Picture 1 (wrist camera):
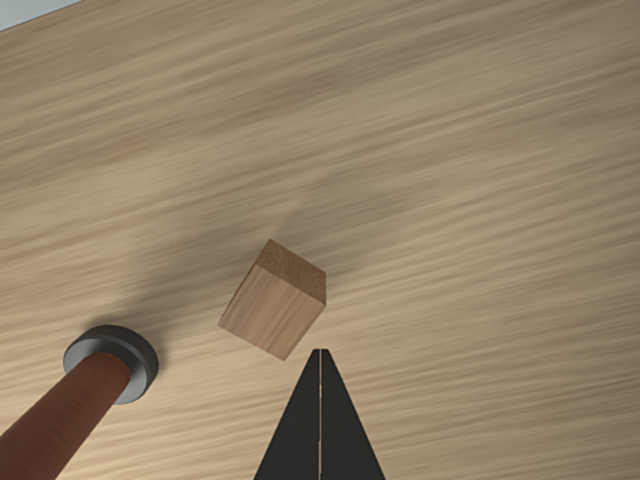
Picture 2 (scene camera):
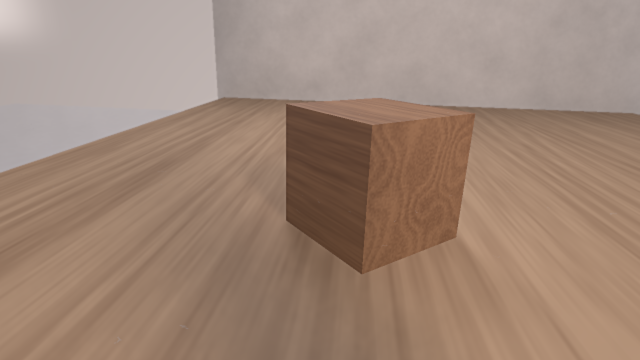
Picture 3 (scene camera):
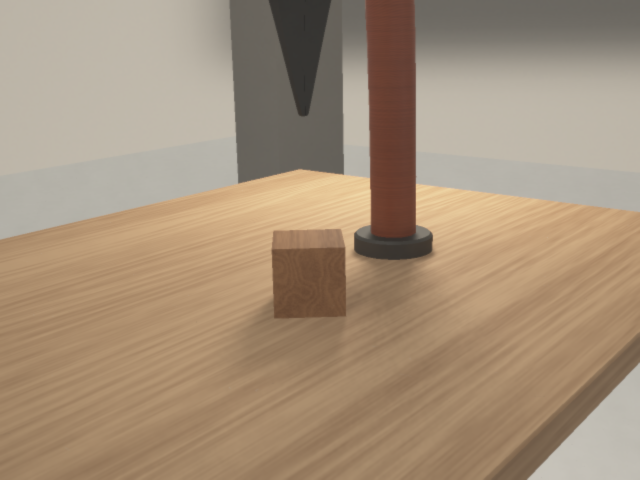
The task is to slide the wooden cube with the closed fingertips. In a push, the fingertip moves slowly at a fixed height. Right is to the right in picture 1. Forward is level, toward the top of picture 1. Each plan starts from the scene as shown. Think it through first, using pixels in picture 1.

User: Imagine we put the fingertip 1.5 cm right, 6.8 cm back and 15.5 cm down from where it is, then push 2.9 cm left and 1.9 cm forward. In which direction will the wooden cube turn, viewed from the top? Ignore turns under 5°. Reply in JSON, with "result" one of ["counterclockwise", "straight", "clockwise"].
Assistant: Center of mass: (276, 296)
Path: (337, 304) to (305, 285)
Looking along the push, its line passes 2.2 cm right of the center of mass.
Pushing on the right turns it counterclockwise.
Answer: {"result": "counterclockwise"}

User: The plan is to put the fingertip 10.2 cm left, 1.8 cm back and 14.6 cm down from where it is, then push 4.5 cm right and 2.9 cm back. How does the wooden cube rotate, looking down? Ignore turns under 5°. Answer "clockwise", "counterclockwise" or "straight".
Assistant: Center of mass: (276, 296)
Path: (201, 255) to (257, 287)
The line of the push goes through the center of mass.
That leaves almost no lever to turn it.
Answer: straight
